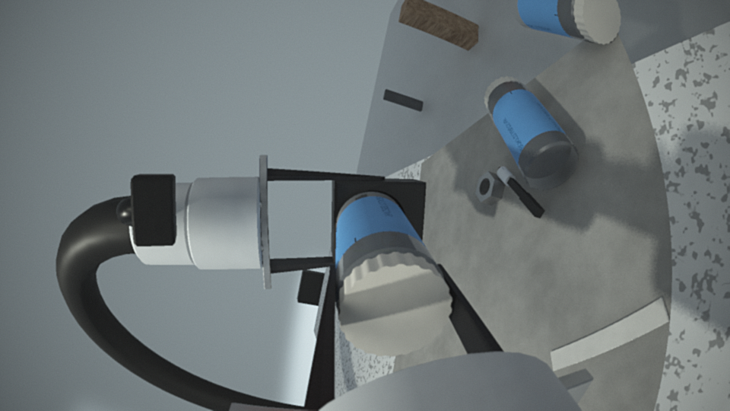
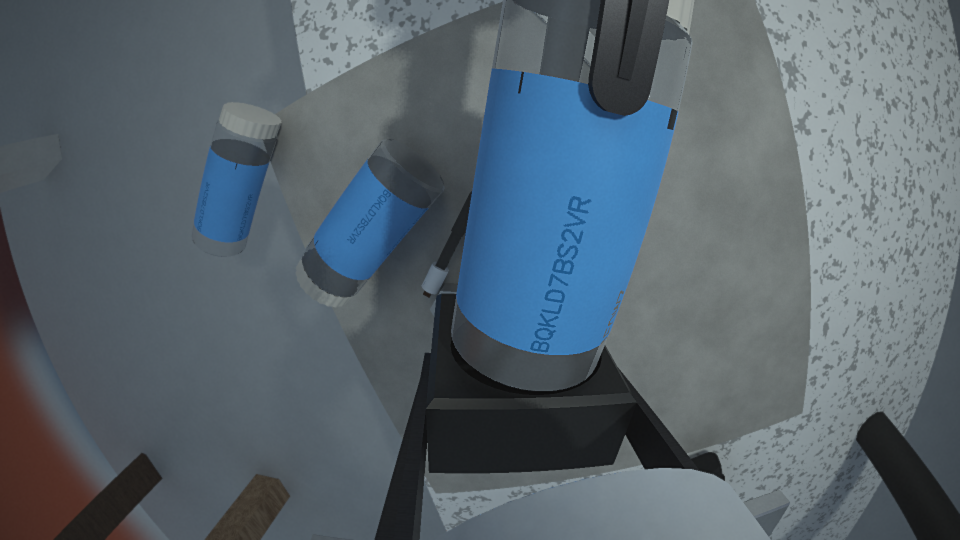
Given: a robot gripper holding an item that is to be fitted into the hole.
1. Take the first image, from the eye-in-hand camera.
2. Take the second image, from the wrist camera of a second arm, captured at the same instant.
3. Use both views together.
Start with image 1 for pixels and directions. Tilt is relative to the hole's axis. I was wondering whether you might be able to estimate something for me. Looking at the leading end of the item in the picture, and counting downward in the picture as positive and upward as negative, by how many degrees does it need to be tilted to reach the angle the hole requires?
+6°
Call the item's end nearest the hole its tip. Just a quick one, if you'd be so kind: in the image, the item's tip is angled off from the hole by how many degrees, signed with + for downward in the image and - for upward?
-6°
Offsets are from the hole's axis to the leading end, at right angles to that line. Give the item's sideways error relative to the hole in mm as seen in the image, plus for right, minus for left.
-3.1 mm
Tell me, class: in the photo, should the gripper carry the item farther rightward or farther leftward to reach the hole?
It should carry it farther rightward.
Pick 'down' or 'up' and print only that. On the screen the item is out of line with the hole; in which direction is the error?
up
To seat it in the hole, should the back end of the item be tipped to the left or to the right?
right
